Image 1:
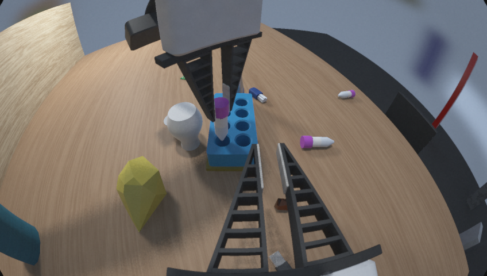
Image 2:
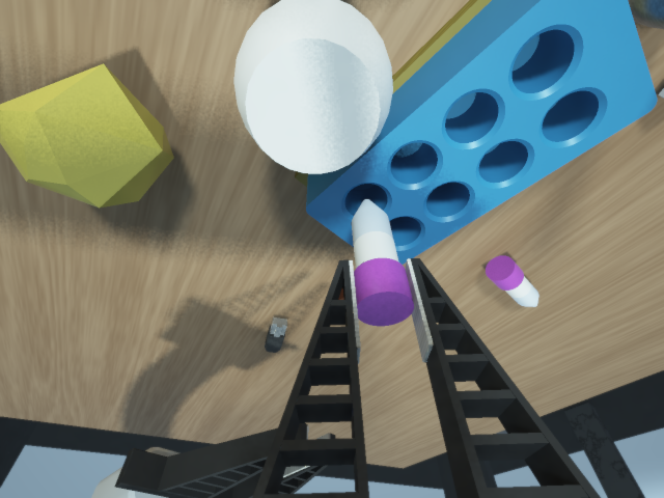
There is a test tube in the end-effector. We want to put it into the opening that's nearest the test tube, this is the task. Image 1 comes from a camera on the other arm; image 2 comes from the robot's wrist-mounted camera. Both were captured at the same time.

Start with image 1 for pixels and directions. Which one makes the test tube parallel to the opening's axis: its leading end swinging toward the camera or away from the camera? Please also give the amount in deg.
0°

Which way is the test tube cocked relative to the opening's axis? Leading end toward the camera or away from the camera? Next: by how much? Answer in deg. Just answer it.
0°

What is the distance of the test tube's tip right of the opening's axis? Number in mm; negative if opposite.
-0.6
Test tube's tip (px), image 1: [222, 139]
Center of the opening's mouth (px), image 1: [222, 139]
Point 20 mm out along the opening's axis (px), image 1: [221, 128]
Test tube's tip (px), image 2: [366, 202]
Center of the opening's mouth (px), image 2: [366, 204]
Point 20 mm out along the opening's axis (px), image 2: [371, 233]
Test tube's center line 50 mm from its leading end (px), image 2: [381, 288]
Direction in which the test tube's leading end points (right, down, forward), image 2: [-0.02, -0.70, 0.72]
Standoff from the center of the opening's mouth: 0.2 mm
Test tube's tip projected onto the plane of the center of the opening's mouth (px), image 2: [366, 202]
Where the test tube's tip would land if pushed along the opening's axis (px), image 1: [222, 139]
